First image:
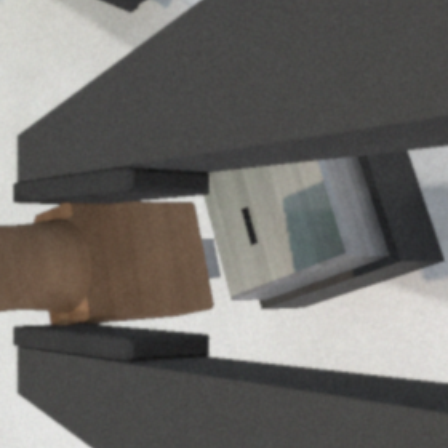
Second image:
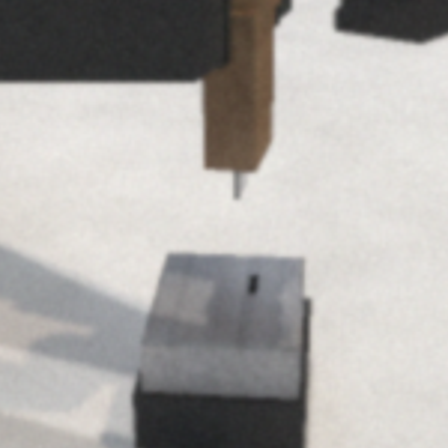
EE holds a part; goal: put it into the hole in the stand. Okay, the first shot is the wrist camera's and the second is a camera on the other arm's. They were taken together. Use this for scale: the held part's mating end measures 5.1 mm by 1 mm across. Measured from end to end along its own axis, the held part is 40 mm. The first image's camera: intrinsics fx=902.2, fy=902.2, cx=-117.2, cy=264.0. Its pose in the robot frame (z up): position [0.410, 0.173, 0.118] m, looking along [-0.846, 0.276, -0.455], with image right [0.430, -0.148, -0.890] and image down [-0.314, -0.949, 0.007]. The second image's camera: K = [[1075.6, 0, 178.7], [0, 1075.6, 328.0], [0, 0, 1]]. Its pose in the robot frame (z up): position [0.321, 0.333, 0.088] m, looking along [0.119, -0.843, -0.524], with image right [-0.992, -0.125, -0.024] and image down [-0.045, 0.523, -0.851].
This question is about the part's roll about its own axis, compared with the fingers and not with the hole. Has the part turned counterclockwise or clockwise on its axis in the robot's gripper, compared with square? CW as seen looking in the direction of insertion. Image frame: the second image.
Counterclockwise
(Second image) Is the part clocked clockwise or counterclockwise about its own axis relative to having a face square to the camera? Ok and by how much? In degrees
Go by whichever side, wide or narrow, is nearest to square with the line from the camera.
Hard to tell from this view: probably between 19 degrees clockwise and 17 degrees counterclockwise. A closer look or another angle would help.
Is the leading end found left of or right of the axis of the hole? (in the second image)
Left
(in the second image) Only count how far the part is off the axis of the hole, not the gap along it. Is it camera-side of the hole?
No.
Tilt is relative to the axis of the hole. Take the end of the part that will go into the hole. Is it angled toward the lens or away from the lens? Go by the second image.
Toward the lens
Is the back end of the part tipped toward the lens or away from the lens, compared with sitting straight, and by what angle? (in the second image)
Away from the lens, 2°
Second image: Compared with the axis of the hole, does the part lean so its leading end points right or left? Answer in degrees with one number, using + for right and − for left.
1
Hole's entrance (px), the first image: (249, 225)
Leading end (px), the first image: (214, 258)
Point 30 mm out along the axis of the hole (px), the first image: (77, 222)
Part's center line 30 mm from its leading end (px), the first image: (27, 267)
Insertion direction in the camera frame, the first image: [0.89, -0.01, 0.46]
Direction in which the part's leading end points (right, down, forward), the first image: [0.88, -0.03, 0.48]
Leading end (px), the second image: (240, 192)
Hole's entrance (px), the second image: (253, 283)
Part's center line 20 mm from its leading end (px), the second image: (239, 44)
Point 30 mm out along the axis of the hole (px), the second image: (256, 67)
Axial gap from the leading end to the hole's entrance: 10.9 mm
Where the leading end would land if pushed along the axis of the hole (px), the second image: (239, 264)
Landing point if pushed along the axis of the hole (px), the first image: (273, 258)
